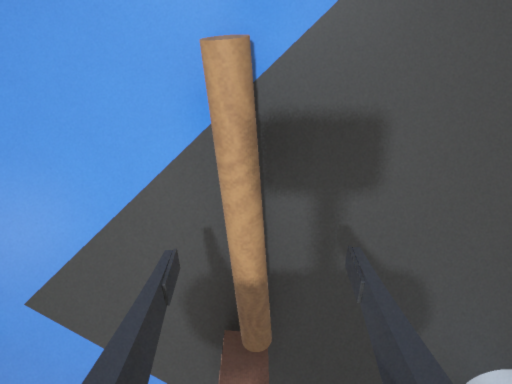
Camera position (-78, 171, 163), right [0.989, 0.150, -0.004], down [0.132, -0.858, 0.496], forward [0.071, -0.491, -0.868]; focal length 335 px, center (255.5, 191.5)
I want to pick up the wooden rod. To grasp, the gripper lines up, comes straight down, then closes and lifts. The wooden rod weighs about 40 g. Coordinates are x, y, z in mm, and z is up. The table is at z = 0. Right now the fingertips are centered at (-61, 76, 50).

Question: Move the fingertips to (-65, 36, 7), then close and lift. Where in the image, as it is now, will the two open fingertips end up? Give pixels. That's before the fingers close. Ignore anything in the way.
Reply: (183, 260) and (304, 258)

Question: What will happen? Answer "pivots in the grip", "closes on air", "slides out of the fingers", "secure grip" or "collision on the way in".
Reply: secure grip

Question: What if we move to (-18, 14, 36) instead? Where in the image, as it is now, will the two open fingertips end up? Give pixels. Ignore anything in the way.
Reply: (255, 332) and (383, 330)

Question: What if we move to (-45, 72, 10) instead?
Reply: (223, 218) and (356, 215)

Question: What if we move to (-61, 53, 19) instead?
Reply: (188, 251) and (321, 249)

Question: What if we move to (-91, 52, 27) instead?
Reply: (128, 257) and (267, 255)
